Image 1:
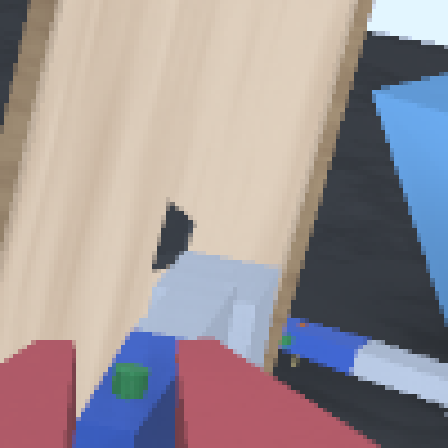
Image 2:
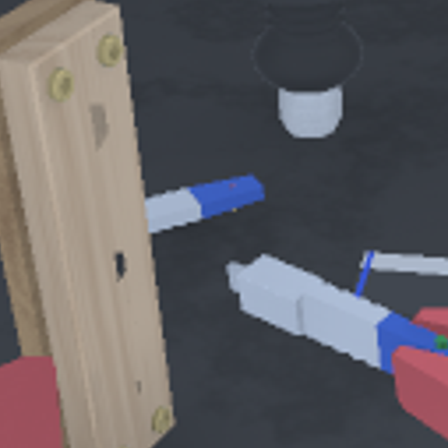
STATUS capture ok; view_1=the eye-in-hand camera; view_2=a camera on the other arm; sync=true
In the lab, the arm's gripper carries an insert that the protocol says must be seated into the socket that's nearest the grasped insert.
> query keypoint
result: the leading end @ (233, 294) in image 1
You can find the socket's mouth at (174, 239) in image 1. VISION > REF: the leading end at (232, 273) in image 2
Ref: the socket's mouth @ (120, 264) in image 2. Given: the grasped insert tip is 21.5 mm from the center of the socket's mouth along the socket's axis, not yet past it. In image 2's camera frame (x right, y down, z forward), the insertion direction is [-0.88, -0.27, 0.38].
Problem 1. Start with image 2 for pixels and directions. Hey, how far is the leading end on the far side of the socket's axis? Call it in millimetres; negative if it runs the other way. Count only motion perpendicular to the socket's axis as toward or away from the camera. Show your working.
Image 2: leading end at (232, 273), socket at (120, 264)
Image 1: leading end at (233, 294), socket at (174, 239)
Let g be the gap along the axis, d the offset away from image 2's camera, and s the offset downward in image 2
s ≈ -3.7 mm
In image 2 it looks 19.2 mm out along the axis: 0.85 g + 0.53 d = 19.2
In image 1 it looks 4.7 mm out along the axis: 0.24 g + 0.82 d + 0.52 s = 4.7
Solving: g = 21.5 mm, d = 1.8 mm
Final answer: +1.8

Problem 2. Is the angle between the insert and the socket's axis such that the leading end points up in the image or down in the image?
up

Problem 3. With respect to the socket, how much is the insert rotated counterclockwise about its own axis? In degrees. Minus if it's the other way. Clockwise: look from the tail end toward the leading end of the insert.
+5

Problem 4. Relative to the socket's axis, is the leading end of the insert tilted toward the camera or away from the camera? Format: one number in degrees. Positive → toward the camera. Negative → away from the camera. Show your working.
If it were straight, the insert would be seen about 62° from end-on
It's seen about 53° from end-on
Its tail end leans 62 - 53 = 9° toward the camera, so its leading end points away from the camera
Final answer: -9

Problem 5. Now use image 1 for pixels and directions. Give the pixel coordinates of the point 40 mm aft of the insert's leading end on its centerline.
(136, 432)

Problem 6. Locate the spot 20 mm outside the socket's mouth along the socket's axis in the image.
(180, 300)

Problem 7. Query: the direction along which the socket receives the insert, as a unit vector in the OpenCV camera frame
[0.04, -0.33, 0.94]

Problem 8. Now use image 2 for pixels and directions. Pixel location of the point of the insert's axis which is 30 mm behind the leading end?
(365, 331)

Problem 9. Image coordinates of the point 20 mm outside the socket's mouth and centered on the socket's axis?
(214, 290)

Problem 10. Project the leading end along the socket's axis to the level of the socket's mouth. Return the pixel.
(131, 245)

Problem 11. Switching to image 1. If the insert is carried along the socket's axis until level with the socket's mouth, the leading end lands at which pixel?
(221, 229)
